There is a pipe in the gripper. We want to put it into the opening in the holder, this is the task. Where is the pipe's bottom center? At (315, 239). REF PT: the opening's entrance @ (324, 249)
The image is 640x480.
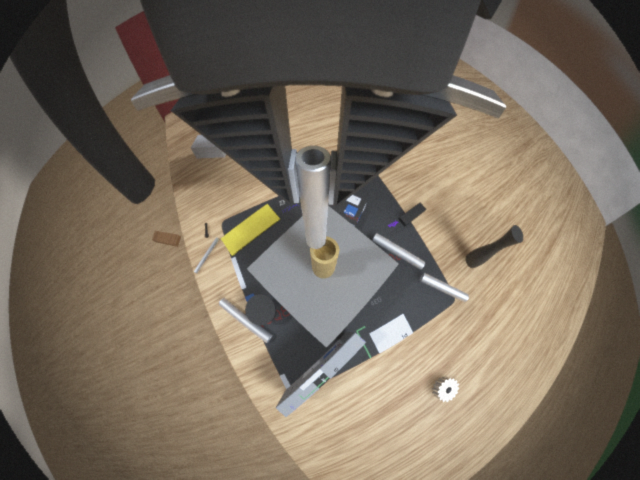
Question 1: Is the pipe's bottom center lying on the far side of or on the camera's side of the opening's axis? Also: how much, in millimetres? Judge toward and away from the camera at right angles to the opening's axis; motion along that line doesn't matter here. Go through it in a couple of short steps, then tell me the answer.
Bottom at (315, 239), opening at (324, 249)
Gap along the axis ≈ 6.8 mm
Pushed straight in, it lands at (316, 243)
Its miss has a component of 6.6 px away from the camera
Scale that way ≈ 1.24 px/mm
Offset = 6.6 / 1.24 = 5.3 mm
=> far side, 5.3 mm
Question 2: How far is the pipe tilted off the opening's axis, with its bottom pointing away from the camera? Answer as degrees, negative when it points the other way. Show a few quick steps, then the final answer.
Bottom at (315, 239)
50 mm back along its center line: (314, 204)
If it were straight, that would be at (314, 204)
The difference has a component of 0.0 px away from the camera
At about 1.62 px/mm, that's 0.0 / 1.62 = 0.0 mm
Its upper end leans asin(0.0 / 50) = 0° that way
=> 0
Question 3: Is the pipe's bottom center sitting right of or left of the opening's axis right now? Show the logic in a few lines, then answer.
Bottom at (315, 239), opening at (324, 249)
Gap along the axis ≈ 6.8 mm
Pushed straight in, it lands at (316, 243)
Its miss has a component of 8.8 px left
Scale that way ≈ 1.33 px/mm
Offset = 8.8 / 1.33 = 6.6 mm
=> left
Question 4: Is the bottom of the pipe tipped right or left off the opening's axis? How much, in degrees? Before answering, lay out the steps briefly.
Bottom at (315, 239)
50 mm back along its center line: (314, 204)
If it were straight, that would be at (314, 204)
The difference has a component of 0.0 px right
At about 1.89 px/mm, that's 0.0 / 1.89 = 0.0 mm
Its upper end leans asin(0.0 / 50) = 0° that way
=> 0 degrees
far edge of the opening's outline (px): (324, 239)
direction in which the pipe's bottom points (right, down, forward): [0.00, 0.37, 0.93]
